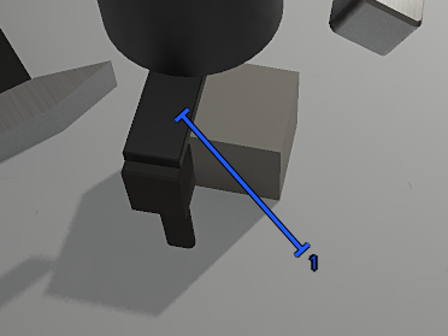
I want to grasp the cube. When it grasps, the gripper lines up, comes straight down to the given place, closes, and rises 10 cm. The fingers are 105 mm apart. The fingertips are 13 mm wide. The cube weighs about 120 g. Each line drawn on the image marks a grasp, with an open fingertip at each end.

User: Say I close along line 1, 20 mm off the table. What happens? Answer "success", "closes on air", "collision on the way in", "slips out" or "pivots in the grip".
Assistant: slips out
